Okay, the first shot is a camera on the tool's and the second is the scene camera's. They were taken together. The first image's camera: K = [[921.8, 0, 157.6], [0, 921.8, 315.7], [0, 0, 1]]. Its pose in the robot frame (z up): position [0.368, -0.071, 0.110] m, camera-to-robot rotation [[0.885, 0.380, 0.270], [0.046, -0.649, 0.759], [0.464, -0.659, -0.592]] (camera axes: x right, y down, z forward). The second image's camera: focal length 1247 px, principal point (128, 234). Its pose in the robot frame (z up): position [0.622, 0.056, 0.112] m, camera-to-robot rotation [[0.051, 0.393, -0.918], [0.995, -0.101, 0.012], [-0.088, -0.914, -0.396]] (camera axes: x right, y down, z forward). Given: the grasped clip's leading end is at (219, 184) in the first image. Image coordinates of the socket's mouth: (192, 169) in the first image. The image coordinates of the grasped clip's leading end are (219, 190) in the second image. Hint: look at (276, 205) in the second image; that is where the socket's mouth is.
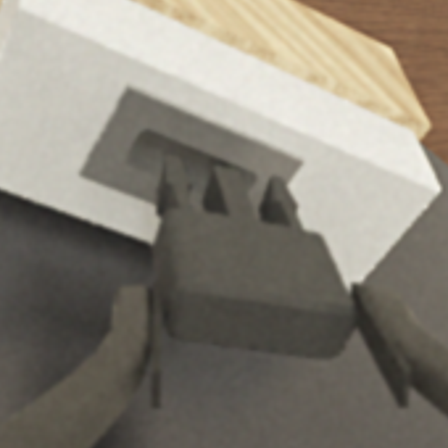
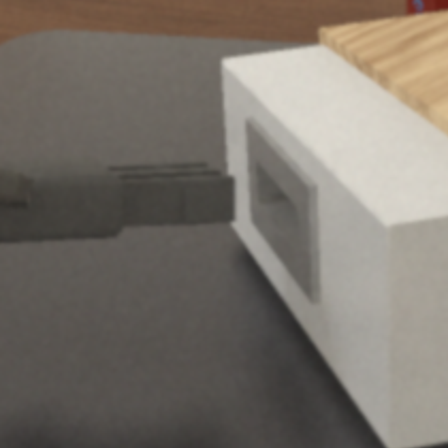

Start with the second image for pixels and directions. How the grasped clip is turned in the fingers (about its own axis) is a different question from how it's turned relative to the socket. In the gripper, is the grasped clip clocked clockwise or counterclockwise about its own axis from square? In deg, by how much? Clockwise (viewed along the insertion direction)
clockwise, 15.0°
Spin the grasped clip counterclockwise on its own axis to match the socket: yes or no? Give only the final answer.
no
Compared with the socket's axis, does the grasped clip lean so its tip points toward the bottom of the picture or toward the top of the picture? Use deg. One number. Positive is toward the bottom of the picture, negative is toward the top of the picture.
6.0
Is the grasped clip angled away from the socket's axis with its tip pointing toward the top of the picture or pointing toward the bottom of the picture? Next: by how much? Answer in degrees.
down, 6.0°
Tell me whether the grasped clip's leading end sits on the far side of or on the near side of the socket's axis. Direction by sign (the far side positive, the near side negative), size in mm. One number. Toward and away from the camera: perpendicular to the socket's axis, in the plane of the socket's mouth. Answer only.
-3.7
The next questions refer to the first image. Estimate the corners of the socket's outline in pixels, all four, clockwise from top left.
(143, 126), (260, 175), (237, 208), (121, 163)
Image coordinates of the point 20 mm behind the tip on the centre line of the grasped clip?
(238, 244)
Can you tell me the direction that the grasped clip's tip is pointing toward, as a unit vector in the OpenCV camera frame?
[-0.11, -0.62, 0.78]
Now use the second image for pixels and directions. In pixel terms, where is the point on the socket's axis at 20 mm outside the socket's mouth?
(169, 222)
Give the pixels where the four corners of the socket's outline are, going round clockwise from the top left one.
(255, 158), (298, 208), (299, 256), (257, 203)
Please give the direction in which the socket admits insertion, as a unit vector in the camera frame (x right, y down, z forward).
[0.98, -0.15, 0.13]
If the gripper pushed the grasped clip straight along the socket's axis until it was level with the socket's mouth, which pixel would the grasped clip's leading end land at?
(278, 181)
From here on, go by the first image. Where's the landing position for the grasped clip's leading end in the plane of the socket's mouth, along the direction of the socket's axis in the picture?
(213, 151)
